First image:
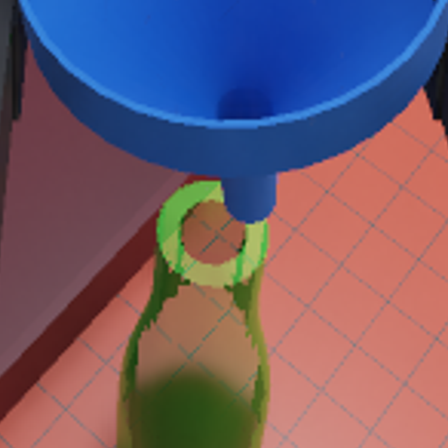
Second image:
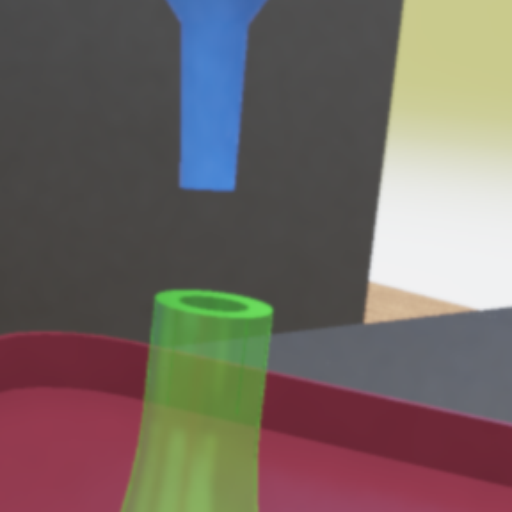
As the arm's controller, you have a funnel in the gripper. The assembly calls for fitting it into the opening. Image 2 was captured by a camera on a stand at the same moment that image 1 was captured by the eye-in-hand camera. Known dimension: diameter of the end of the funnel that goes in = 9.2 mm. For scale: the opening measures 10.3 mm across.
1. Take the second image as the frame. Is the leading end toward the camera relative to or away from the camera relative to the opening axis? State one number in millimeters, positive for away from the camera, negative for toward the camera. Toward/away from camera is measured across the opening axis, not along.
-5.2

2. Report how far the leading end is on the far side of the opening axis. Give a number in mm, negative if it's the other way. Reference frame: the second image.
-5.2

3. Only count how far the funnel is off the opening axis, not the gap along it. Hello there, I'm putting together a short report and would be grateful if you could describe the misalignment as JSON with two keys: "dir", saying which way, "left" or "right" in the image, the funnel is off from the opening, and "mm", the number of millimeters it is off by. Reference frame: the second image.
{"dir": "left", "mm": 2.7}

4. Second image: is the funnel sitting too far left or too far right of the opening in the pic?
too far left

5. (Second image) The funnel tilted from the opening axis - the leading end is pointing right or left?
right

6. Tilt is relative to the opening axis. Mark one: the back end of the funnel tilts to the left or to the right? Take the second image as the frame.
left

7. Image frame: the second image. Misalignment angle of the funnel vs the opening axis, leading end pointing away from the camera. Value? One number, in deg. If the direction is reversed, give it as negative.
-5

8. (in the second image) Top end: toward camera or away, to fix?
toward
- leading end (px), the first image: x=249, y=198
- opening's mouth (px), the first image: x=213, y=231
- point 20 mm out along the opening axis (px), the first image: x=221, y=160
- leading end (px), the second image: x=207, y=188
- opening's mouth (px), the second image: x=213, y=303
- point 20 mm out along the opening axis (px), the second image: x=228, y=166
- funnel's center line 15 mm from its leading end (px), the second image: x=212, y=80
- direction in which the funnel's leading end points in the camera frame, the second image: [-0.04, 1.00, 0.04]
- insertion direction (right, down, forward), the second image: [-0.09, 0.99, 0.15]
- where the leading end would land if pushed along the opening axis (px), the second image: x=194, y=308
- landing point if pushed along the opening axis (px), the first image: x=240, y=259

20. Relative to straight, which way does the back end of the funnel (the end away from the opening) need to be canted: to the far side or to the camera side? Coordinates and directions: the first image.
Far side

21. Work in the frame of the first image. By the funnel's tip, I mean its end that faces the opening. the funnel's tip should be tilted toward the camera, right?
yes

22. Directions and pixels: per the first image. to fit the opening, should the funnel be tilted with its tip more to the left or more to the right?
left

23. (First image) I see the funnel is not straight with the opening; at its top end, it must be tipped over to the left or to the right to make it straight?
It must be tipped to the right.
